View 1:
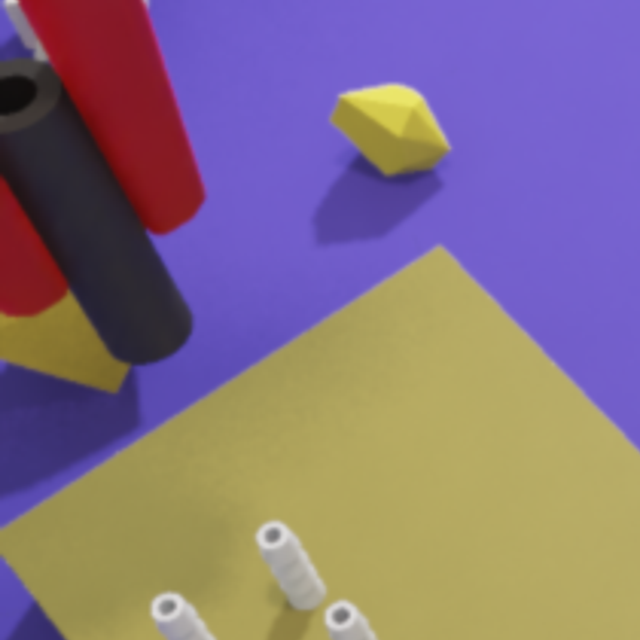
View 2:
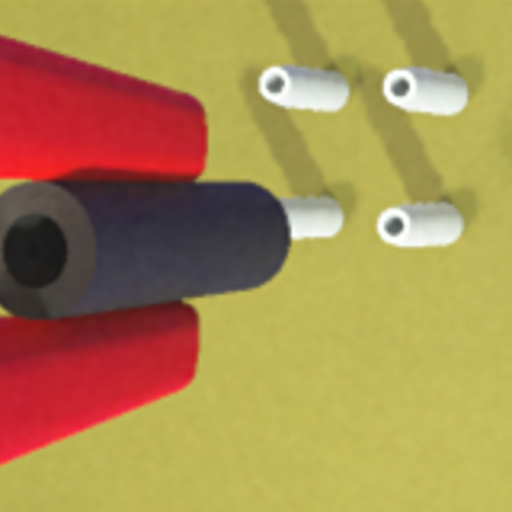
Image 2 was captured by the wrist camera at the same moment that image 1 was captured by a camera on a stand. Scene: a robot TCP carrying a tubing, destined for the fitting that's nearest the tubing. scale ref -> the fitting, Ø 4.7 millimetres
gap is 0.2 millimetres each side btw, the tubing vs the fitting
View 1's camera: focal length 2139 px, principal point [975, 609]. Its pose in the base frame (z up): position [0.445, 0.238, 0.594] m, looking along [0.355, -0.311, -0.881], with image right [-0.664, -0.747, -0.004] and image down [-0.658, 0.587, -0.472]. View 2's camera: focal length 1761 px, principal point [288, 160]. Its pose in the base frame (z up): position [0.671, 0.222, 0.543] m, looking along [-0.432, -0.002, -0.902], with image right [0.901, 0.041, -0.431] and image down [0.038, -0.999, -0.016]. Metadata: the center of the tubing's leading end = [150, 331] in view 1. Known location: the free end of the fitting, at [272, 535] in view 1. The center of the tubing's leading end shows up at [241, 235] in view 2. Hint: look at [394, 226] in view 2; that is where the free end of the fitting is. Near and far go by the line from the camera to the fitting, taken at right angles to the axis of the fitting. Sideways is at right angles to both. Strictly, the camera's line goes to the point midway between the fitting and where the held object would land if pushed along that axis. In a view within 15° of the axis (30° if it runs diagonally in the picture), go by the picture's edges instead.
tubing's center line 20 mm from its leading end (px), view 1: [74, 204]
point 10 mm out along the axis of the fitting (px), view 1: [247, 492]
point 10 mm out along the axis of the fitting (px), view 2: [357, 227]
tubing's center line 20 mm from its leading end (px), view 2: [135, 243]
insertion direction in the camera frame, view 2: [0.43, 0.02, 0.90]
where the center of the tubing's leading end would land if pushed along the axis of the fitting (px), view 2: [413, 227]
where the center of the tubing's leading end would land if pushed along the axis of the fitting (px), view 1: [262, 523]

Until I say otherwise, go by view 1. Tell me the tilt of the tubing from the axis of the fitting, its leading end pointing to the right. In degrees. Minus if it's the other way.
0

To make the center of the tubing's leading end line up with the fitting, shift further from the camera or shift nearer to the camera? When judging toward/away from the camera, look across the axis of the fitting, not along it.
nearer

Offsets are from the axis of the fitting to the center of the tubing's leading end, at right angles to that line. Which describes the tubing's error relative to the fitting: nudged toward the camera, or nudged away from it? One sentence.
It's nudged away from the camera.

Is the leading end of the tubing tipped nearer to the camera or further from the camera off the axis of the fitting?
nearer

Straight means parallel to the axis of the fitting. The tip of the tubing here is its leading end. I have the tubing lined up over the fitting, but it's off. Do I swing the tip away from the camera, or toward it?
Away from the camera.

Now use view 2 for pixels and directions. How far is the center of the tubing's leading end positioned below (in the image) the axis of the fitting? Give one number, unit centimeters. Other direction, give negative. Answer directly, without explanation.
0.02

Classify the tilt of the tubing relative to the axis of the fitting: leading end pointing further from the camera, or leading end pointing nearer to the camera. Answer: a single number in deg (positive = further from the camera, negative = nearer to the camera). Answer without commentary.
3

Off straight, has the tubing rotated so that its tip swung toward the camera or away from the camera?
Away from the camera
